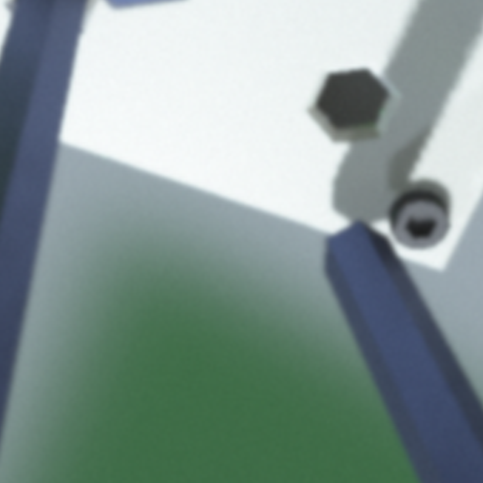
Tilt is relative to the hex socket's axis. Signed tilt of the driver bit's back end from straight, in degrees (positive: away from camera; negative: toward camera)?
-1.9°

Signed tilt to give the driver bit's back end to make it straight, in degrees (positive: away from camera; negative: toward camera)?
+1.9°

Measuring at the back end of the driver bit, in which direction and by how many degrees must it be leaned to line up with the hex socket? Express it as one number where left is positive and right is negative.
+9.5°

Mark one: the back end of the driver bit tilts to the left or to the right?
right

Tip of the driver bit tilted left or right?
Left

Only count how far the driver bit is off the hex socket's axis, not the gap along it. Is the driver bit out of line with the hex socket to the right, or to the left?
left

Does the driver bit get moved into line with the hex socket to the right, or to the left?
right

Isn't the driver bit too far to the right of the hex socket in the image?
No

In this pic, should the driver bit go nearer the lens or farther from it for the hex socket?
Nearer

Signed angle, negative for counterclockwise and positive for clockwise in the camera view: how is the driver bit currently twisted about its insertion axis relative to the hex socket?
-17.6°

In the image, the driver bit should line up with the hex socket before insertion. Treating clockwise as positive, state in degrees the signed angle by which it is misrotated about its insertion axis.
-17.6°

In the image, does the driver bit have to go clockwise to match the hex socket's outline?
Yes.
